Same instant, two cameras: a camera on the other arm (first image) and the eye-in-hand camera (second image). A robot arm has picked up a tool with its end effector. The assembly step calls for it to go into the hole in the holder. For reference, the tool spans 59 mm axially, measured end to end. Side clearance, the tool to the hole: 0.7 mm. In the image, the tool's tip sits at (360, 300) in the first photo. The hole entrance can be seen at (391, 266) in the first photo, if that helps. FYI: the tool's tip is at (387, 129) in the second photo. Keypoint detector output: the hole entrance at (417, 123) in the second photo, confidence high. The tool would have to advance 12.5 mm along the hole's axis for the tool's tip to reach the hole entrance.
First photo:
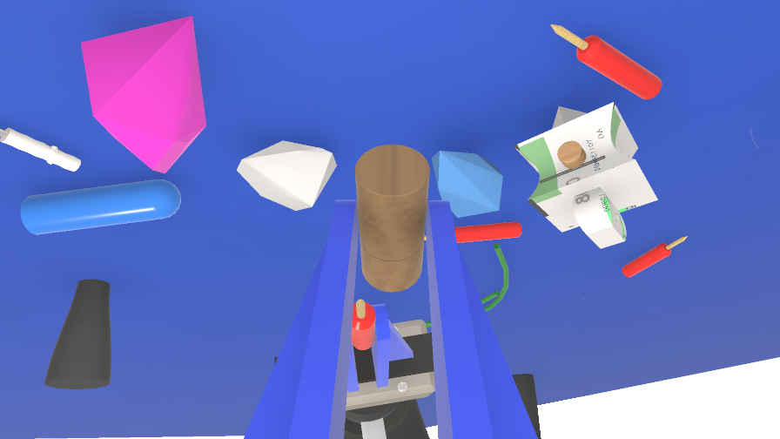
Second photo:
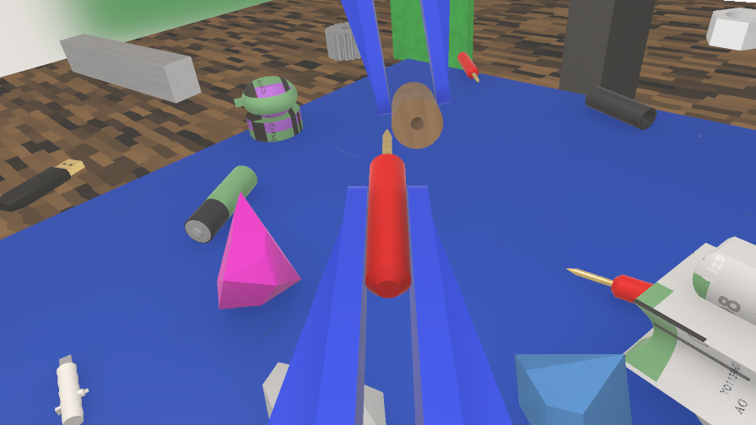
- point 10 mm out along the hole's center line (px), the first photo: (391, 287)
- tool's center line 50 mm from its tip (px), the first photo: (362, 334)
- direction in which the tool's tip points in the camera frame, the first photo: [0.03, -0.38, -0.92]
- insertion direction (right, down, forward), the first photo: [-0.01, -0.64, -0.77]
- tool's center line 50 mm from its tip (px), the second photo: (388, 254)
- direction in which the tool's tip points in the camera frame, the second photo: [0.02, -0.64, 0.77]
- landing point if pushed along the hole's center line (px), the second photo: (387, 120)
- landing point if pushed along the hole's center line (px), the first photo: (358, 274)
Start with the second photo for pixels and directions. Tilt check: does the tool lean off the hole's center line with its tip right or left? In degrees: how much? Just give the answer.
left, 1°
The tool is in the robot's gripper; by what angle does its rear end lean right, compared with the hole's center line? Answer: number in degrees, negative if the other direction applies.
+1
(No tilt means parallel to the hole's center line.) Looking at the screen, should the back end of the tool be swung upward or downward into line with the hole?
upward
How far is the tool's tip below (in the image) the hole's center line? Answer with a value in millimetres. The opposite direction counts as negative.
-1
